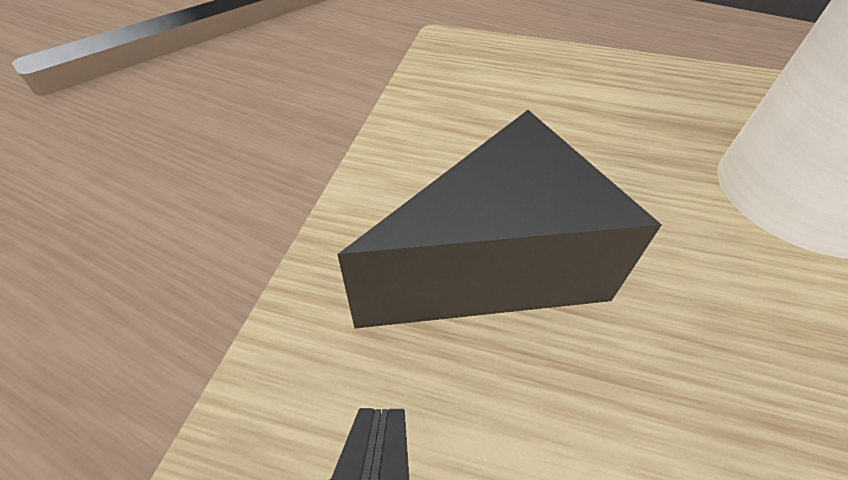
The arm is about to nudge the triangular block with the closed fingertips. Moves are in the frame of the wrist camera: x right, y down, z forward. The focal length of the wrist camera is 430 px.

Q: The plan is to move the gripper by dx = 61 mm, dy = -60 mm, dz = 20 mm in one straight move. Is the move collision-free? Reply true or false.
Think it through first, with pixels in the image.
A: Path of the gripper's tip: (381, 431) to (577, 216)
Height above the table: 9 mm to 32 mm
After 55 mm, a finger hits the triangular block at (493, 266).
Answer: false

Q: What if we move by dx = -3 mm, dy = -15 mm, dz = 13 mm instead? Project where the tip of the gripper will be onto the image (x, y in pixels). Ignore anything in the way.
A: (377, 361)
